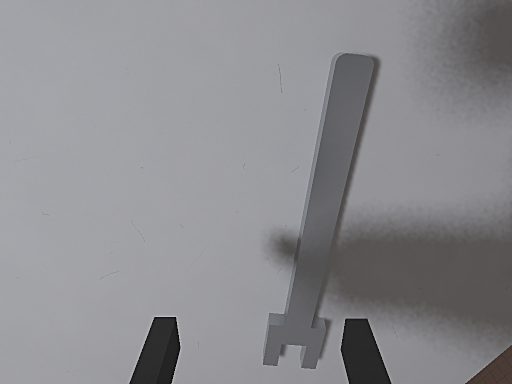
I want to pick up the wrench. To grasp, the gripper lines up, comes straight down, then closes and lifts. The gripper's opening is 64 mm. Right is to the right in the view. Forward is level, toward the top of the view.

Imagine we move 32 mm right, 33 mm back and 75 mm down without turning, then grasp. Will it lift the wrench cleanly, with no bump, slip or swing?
Yes.

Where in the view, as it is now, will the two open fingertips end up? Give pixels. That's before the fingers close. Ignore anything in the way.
[260, 273] and [361, 274]

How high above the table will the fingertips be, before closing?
5 mm
